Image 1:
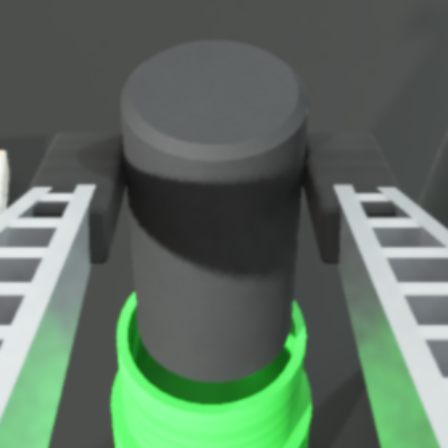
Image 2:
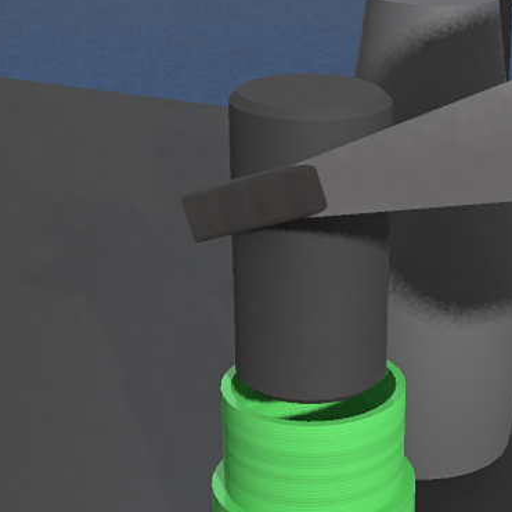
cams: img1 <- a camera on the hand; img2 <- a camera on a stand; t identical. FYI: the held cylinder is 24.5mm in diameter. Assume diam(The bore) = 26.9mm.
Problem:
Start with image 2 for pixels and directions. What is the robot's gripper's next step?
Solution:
Shift the held cylinder 1.0 mm closer to the camera. Then slide it straight in.
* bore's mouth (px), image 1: (211, 330)
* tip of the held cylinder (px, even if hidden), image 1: (214, 321)
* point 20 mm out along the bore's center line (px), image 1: (211, 244)
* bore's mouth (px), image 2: (314, 382)
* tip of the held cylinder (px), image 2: (311, 373)
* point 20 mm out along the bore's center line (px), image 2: (313, 268)
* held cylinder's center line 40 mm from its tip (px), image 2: (311, 136)
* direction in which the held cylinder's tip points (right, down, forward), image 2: [-0.04, 0.92, 0.38]
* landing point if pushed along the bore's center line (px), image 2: (311, 380)
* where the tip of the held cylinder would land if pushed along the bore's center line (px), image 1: (214, 325)
